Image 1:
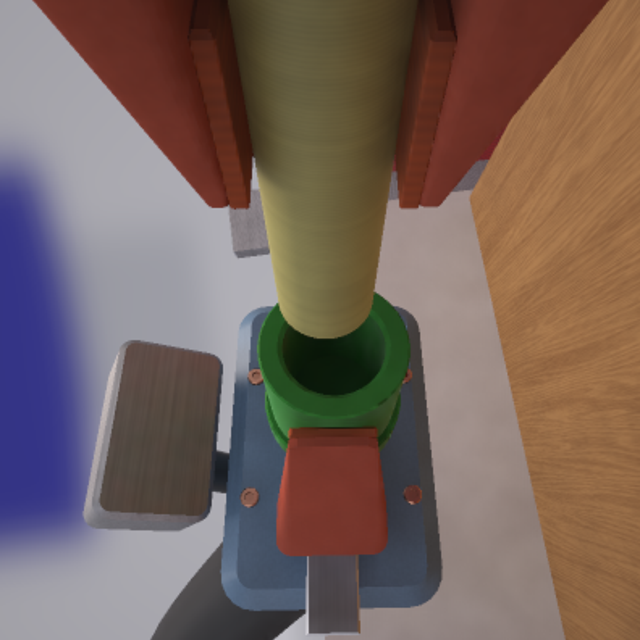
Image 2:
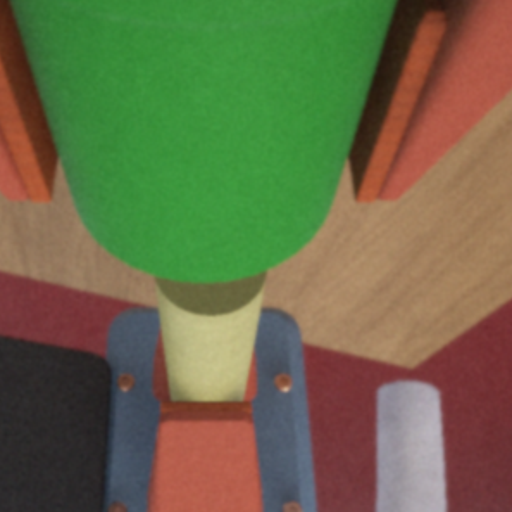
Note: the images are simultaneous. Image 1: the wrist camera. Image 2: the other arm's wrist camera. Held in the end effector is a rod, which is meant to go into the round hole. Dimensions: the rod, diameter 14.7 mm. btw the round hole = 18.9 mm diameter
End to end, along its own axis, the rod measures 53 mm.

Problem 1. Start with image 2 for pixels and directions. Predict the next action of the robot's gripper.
It's lined up and straight, so push it straight in.
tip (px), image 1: (325,296)
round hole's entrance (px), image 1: (334,344)
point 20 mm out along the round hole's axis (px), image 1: (335,287)
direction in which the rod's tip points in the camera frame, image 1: [-0.02, 0.44, 0.90]
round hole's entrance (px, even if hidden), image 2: (203,172)
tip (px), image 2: (210,266)
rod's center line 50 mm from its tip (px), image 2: (207,399)
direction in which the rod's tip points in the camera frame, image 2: [0.00, -0.46, -0.89]
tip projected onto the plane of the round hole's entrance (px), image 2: (212,183)
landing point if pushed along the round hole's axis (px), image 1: (326,340)

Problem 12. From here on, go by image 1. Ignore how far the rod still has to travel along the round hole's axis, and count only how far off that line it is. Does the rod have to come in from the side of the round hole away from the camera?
Yes
